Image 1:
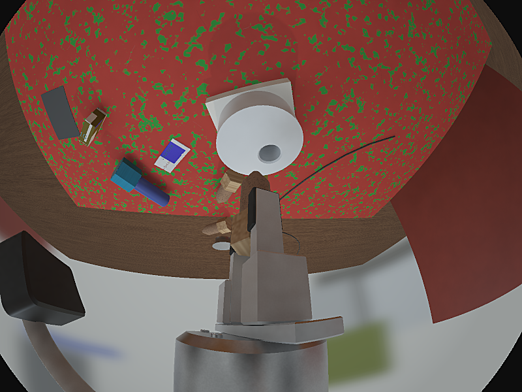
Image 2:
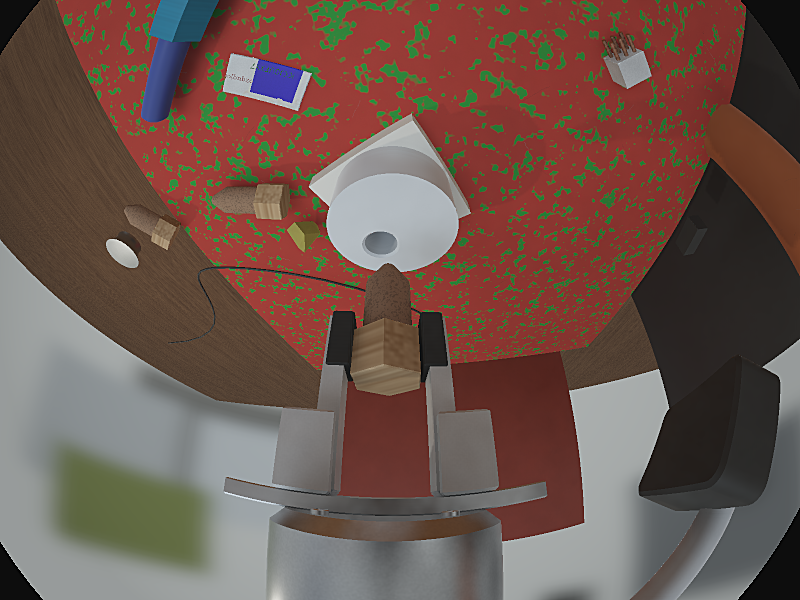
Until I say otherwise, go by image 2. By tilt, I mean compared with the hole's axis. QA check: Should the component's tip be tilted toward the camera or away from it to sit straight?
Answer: The tip should be tilted 6° toward the camera.
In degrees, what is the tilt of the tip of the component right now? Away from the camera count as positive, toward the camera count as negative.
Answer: +6°
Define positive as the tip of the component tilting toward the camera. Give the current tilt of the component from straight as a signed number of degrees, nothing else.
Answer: -6
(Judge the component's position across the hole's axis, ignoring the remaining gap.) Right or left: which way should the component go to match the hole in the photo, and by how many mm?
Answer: Left, 4.7 mm
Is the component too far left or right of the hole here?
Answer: right
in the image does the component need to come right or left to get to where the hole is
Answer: left
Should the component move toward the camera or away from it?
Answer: away
